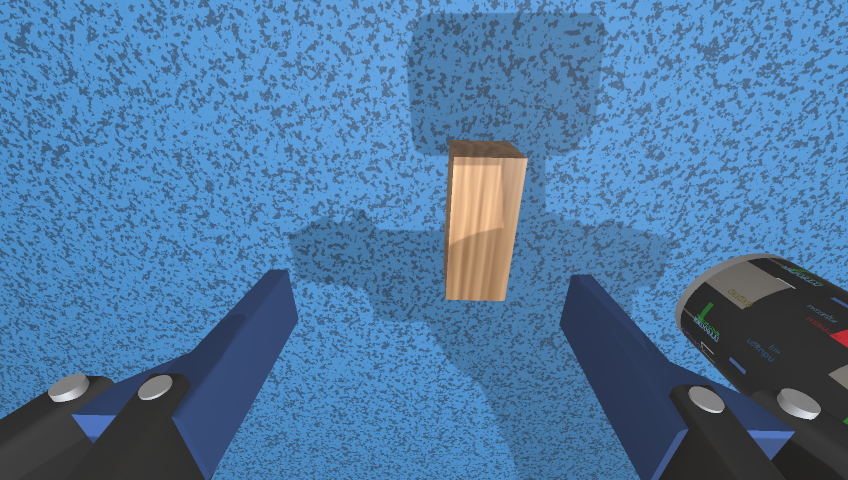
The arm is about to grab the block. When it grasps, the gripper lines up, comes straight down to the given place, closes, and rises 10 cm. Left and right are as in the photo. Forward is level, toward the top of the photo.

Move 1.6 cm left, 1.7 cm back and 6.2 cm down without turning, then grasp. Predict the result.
A finger hits the block on the way in.

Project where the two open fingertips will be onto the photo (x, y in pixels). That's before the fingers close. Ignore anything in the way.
(315, 247) and (479, 249)

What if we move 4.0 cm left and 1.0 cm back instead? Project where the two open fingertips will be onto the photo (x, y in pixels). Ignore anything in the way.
(173, 319) and (430, 323)

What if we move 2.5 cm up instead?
(251, 363) and (606, 370)
